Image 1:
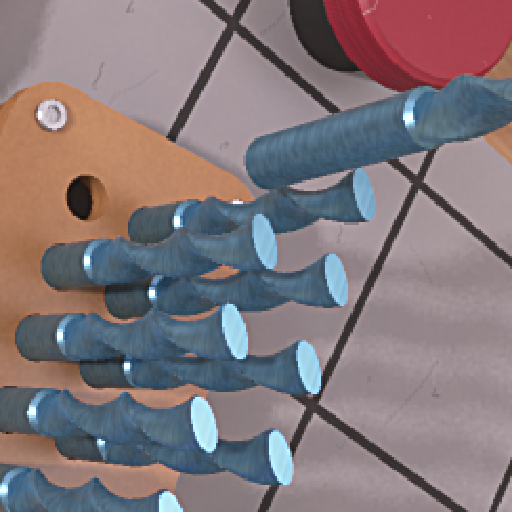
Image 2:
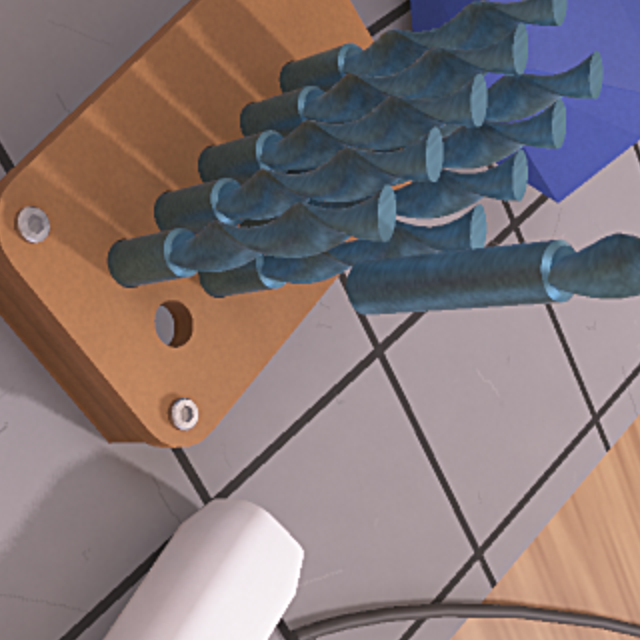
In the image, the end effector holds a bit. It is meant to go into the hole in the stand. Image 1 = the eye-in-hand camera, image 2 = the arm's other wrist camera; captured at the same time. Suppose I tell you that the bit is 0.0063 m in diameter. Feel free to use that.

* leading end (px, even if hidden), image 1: [264, 163]
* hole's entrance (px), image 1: [87, 198]
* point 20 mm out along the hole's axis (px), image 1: [158, 182]
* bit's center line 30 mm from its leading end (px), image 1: [433, 116]
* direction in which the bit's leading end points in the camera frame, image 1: [-0.51, 0.05, 0.86]
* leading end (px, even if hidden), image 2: [362, 288]
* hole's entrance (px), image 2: [174, 323]
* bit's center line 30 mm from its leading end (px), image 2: [567, 270]
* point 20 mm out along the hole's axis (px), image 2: [265, 311]
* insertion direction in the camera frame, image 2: [-0.70, -0.03, 0.71]
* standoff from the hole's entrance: 40.5 mm
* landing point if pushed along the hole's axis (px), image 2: [160, 316]
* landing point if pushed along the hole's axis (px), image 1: [102, 198]
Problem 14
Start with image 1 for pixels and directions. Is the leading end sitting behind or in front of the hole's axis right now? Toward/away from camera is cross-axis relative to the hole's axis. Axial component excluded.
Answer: behind
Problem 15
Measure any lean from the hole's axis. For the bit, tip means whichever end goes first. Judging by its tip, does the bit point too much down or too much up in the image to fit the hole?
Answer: down
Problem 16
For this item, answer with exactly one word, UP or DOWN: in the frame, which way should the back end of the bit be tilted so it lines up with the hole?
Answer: DOWN
